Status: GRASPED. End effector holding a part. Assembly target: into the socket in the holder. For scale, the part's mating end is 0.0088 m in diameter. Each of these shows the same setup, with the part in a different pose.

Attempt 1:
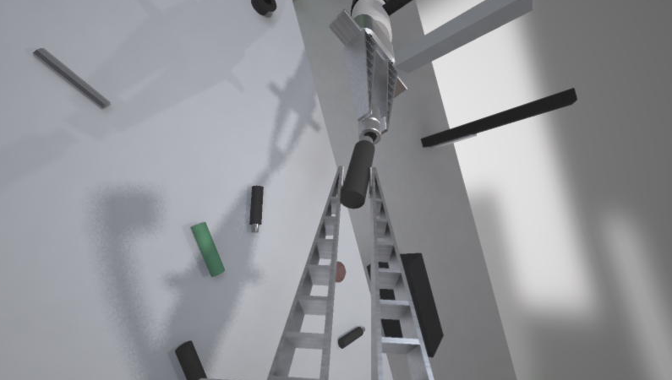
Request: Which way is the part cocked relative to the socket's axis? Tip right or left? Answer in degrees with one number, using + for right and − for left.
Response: 7.7
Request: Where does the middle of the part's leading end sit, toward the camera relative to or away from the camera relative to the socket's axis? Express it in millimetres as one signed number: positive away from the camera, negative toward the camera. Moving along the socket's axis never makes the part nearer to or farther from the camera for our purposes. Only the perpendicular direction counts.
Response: -1.7
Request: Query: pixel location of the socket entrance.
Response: [369, 137]
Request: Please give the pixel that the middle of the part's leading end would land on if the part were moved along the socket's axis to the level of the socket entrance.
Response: [366, 135]
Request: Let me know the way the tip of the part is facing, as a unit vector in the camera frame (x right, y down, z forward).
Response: [0.19, -0.67, 0.71]

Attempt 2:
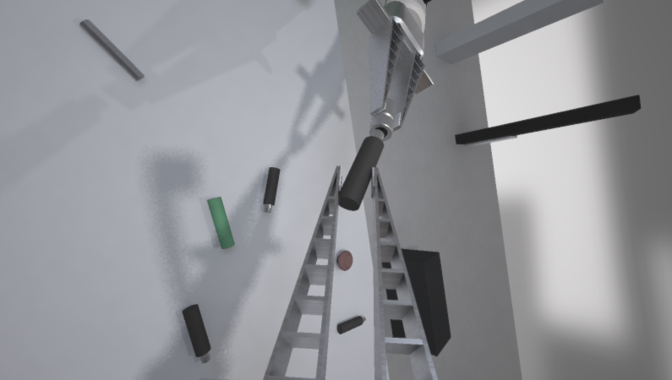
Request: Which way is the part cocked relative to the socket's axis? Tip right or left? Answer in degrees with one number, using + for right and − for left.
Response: 9.3
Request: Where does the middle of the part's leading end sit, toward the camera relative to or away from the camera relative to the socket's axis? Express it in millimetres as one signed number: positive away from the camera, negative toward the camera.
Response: -4.0
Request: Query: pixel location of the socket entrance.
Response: [380, 133]
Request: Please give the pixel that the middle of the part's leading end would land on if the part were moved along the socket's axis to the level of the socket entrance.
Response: [379, 128]
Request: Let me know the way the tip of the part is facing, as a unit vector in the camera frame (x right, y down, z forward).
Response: [0.36, -0.78, 0.52]

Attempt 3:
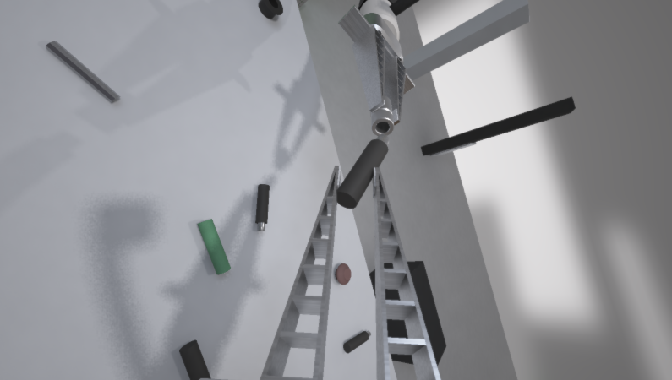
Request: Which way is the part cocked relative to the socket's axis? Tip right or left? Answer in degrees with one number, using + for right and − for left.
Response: 23.8
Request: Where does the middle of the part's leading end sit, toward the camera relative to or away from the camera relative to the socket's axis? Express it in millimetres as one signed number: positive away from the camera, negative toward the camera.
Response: 0.0
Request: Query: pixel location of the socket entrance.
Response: [382, 127]
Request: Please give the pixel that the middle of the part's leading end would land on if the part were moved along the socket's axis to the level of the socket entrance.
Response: [382, 127]
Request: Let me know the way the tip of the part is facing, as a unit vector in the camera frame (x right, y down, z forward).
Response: [0.45, -0.69, 0.57]

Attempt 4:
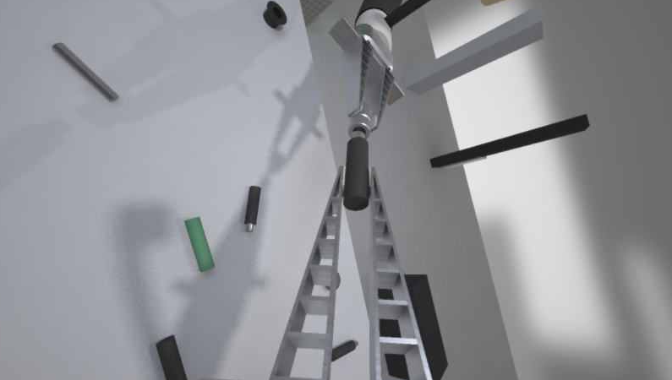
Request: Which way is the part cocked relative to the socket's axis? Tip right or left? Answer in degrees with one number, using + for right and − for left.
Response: -3.4
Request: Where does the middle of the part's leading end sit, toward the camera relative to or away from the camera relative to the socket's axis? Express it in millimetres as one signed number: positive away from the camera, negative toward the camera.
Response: -4.4
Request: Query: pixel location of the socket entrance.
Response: [359, 132]
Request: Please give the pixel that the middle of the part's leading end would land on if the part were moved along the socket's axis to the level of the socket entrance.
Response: [358, 127]
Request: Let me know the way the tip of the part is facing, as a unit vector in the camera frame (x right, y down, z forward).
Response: [0.05, -0.77, 0.64]

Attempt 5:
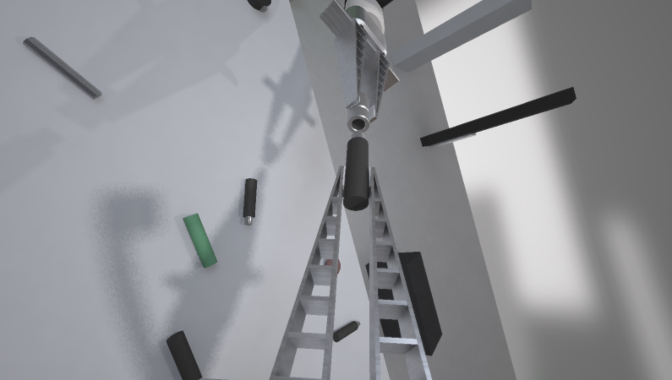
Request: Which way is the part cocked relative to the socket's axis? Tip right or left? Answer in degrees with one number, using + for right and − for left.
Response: 0.0
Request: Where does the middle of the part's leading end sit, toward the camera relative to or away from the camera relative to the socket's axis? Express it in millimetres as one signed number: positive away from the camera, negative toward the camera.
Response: 0.0
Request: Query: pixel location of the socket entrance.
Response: [358, 124]
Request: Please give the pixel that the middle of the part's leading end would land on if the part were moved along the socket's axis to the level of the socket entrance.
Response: [358, 124]
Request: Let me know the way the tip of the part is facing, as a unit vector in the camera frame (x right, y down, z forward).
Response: [0.05, -0.77, 0.64]

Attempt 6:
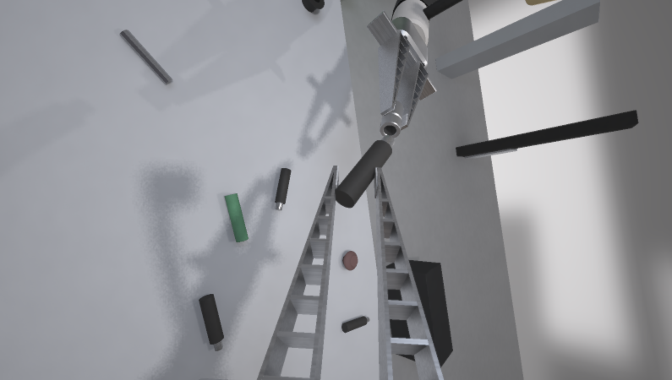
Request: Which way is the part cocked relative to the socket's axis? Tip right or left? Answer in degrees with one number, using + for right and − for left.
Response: 19.4
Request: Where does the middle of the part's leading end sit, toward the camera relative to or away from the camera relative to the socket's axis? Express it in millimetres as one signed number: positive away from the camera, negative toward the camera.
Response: -13.4
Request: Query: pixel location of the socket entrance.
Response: [389, 130]
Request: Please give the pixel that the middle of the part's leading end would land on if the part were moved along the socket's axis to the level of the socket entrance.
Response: [392, 116]
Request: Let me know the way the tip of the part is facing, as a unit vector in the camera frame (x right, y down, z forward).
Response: [0.52, -0.66, 0.54]
